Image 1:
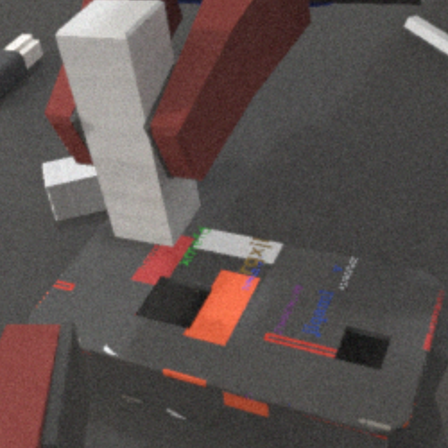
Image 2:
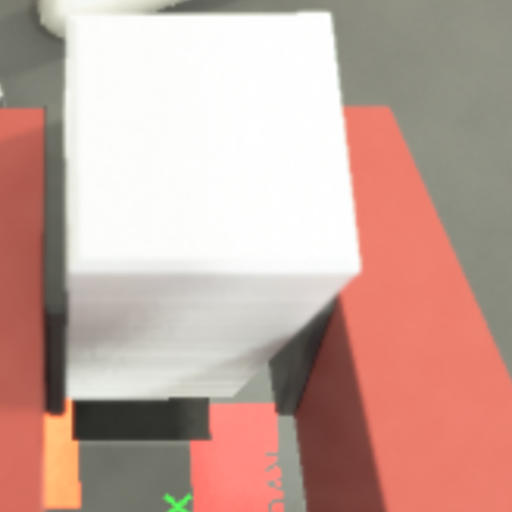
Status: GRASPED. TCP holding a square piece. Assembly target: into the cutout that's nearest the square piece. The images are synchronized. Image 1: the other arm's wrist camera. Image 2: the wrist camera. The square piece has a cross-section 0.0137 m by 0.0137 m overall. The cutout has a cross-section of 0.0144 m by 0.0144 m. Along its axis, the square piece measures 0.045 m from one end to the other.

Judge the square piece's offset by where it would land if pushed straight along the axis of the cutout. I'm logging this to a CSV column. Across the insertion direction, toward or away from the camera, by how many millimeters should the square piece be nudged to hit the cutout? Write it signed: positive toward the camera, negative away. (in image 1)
-0.8

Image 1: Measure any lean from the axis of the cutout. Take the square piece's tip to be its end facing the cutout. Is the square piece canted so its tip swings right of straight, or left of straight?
Right

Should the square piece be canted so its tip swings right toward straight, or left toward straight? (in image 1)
Left

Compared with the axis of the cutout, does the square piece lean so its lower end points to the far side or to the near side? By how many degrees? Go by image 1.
1° to the near side

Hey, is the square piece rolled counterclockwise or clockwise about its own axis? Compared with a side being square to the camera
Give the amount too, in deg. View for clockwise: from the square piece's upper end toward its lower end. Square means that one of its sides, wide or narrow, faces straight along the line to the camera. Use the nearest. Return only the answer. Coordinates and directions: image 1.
34° clockwise
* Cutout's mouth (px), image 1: [174, 301]
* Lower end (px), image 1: [158, 223]
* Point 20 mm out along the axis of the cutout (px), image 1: [163, 236]
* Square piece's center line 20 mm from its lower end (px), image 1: [139, 141]
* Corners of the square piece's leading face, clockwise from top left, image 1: [146, 201], [197, 209], [172, 246], [119, 237]
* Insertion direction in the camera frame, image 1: [0.10, 0.70, 0.71]
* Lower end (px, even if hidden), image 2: [144, 316]
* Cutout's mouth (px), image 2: [139, 369]
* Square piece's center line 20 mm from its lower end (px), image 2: [164, 258]
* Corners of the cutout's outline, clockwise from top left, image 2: [70, 302], [204, 301], [211, 440], [71, 441]
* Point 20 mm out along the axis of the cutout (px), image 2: [144, 336]
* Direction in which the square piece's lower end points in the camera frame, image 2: [0.01, 0.40, 0.92]
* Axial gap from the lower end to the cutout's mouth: 24.6 mm
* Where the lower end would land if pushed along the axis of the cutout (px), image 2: [138, 361]
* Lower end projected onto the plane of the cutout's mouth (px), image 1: [173, 303]
